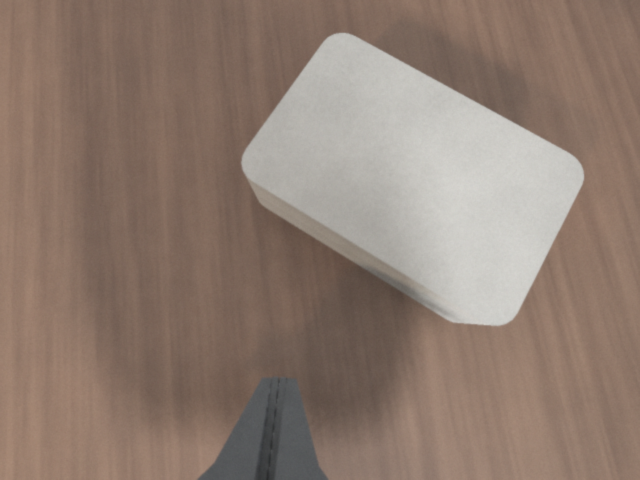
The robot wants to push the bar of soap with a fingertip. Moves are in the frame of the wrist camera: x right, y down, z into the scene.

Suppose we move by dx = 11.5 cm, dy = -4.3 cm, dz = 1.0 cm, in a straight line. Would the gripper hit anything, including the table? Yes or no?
Yes

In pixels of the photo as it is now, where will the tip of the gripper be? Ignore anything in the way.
(635, 244)

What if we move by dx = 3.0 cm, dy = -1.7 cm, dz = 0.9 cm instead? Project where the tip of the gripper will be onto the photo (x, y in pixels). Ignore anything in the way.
(375, 323)

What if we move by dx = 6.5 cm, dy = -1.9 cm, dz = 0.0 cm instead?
(496, 323)
